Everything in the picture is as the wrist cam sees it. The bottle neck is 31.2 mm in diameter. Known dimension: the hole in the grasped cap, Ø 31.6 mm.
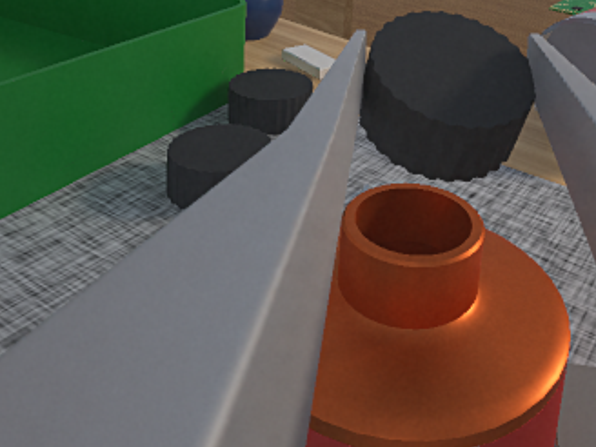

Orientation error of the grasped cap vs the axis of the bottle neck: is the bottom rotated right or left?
Left
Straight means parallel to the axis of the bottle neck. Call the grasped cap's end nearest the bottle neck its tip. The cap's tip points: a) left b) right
a
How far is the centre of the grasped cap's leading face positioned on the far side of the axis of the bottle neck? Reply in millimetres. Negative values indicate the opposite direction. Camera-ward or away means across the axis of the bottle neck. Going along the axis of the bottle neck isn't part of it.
6.0
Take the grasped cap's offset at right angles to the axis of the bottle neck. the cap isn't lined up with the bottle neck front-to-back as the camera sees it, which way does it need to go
forward, toward the camera
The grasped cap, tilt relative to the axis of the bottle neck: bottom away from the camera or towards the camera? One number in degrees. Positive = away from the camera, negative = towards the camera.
20
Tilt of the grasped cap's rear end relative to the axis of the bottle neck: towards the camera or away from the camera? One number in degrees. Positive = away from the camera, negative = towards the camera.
-20
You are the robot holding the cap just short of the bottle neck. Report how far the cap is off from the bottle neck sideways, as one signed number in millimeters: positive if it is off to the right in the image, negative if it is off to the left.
+2.8 mm
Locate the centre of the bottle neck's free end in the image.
(413, 218)
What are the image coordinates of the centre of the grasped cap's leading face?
(436, 116)
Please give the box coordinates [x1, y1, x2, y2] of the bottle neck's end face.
[345, 183, 482, 262]
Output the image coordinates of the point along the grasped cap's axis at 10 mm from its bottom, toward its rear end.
(448, 83)
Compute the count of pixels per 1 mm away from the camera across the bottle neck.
2.6
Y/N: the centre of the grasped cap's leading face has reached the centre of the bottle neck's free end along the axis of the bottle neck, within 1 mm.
No
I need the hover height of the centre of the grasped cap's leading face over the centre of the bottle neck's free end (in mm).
21.6
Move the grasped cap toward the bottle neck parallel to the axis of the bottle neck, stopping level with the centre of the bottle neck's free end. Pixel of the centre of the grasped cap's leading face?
(427, 205)
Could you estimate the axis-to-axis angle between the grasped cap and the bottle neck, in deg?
22
